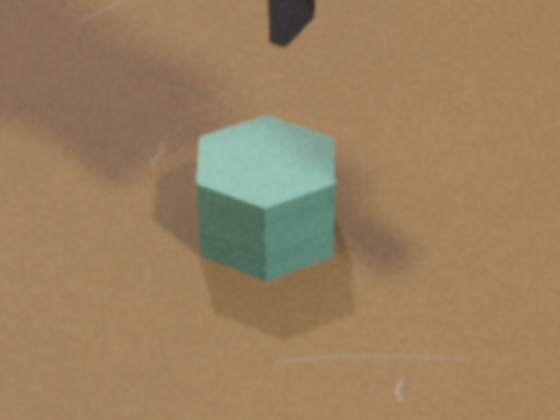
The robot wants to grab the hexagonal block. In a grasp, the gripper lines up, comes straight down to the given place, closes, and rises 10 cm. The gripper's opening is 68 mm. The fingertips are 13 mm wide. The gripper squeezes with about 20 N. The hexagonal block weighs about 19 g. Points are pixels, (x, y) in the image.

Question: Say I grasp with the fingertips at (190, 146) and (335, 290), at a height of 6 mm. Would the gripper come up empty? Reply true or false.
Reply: false
